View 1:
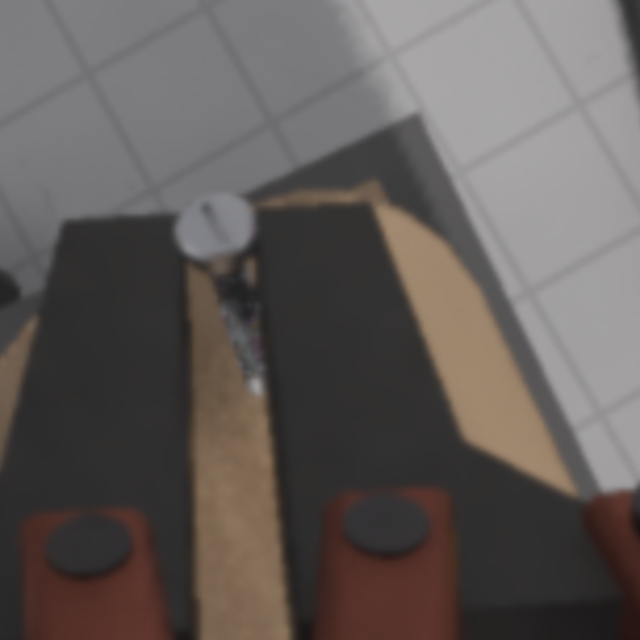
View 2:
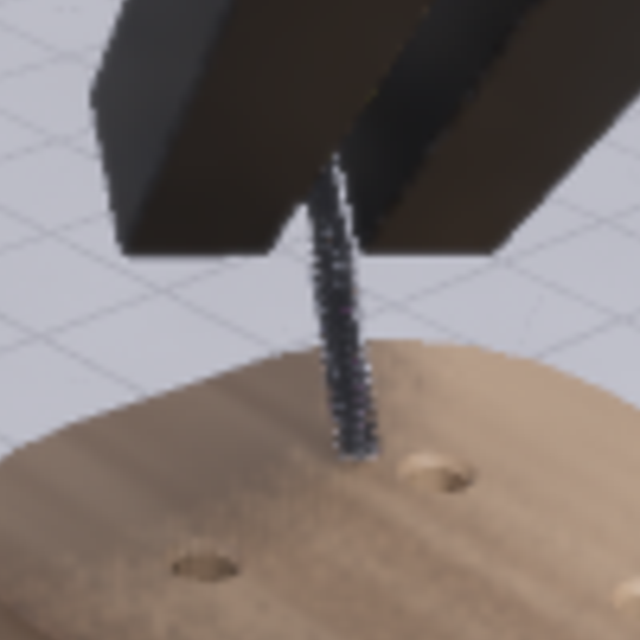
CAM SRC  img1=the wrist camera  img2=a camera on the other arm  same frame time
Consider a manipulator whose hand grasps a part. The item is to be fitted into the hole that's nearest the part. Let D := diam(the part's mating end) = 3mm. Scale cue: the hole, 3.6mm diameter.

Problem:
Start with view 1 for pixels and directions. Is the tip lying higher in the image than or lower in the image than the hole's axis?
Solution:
Higher

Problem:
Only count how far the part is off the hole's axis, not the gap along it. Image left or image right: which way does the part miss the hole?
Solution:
Image left

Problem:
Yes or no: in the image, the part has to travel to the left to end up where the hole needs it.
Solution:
No

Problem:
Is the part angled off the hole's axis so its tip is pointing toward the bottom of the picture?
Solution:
Yes

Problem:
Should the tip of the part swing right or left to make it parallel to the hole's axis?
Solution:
Left

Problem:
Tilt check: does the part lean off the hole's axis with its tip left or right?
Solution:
Right

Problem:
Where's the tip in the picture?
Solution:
(261, 379)

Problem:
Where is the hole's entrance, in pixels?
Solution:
(315, 393)

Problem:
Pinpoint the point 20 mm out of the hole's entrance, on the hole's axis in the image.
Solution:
(308, 379)

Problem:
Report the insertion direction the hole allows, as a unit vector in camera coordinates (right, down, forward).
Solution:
[0.05, 0.09, 0.99]

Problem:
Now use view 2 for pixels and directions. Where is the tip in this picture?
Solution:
(359, 458)

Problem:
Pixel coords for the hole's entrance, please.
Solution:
(437, 472)

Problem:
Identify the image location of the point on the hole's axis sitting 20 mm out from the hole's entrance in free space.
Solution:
(467, 141)

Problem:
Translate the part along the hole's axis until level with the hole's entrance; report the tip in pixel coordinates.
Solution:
(358, 468)

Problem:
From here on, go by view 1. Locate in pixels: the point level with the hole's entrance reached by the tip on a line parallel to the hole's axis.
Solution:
(262, 380)

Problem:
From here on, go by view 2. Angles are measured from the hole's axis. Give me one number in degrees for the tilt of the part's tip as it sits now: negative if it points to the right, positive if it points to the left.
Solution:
-13°

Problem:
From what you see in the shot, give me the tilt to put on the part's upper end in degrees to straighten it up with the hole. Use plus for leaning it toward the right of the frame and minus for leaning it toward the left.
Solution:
13°
